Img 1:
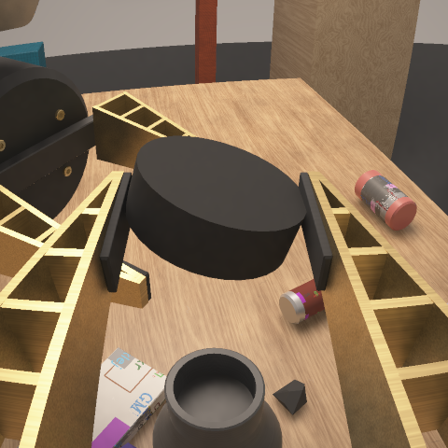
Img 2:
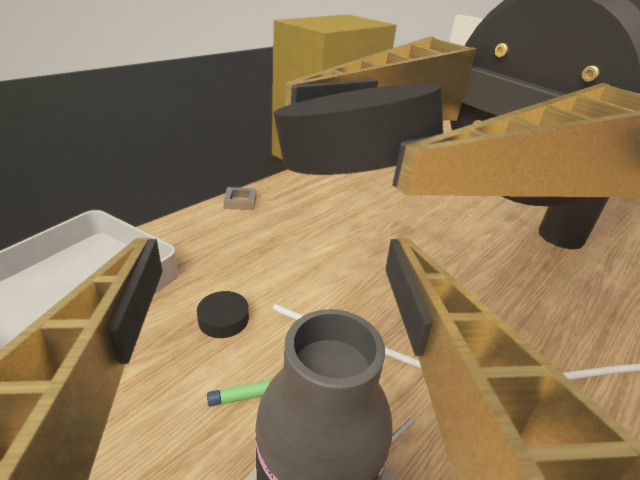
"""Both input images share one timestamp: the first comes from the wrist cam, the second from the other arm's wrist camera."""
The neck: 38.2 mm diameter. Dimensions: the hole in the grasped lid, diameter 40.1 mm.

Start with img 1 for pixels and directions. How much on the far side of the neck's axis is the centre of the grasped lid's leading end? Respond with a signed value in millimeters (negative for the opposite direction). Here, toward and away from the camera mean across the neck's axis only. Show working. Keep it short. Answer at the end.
Img 1: bottom at [207, 223], neck at [214, 386]
Img 2: bottom at [361, 151], neck at [335, 343]
Let g be the gap along the axis, d the offset away from img 1's camera, and s the offset to the right in img 1
s ≈ -0.4 mm
In img 1 it looks 41.0 mm out along the axis: 0.52 g + 0.85 d = 41.0
In img 2 it looks 51.7 mm out along the axis: 0.67 g - 0.51 d + 0.54 s = 51.7
Solving: g = 77.9 mm, d = 0.6 mm
Final answer: 0.6

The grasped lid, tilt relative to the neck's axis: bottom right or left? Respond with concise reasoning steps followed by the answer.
Bottom at [207, 223]
10 mm back along its center line: [219, 191]
If it were straight, that would be at [207, 191]
The difference has a component of 12.0 px right
At about 4.07 px/mm, that's 12.0 / 4.07 = 2.9 mm
Its top leans asin(2.9 / 10) = 17° that way, so its bottom points left
Final answer: left

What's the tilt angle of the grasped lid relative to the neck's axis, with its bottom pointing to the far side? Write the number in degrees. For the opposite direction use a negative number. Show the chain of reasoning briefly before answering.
Bottom at [207, 223]
10 mm back along its center line: [219, 191]
If it were straight, that would be at [207, 191]
The difference has a component of 1.7 px to the far side
At about 2.26 px/mm, that's 1.7 / 2.26 = 0.8 mm
Its top leans asin(0.8 / 10) = 5° that way, so its bottom points to the near side
Final answer: -5

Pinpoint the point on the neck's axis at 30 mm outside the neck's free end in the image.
[212, 339]

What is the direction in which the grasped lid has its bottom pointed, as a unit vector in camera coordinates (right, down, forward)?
[-0.34, 0.86, 0.39]

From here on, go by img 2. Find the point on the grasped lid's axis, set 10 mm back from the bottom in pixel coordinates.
[357, 114]

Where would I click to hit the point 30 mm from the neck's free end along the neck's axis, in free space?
[343, 283]

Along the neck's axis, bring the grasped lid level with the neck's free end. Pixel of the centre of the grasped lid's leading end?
[334, 344]

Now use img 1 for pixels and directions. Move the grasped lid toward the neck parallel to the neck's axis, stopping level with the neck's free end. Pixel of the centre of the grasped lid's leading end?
[213, 385]

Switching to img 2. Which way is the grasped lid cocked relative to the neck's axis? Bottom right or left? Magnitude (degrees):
right, 15 deg

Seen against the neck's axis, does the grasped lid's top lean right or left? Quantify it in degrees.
left, 15 deg

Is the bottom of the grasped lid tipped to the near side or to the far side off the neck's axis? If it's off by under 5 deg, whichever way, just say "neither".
near side

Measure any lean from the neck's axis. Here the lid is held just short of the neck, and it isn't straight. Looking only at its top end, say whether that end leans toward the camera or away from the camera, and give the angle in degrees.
Away from the camera, 10°
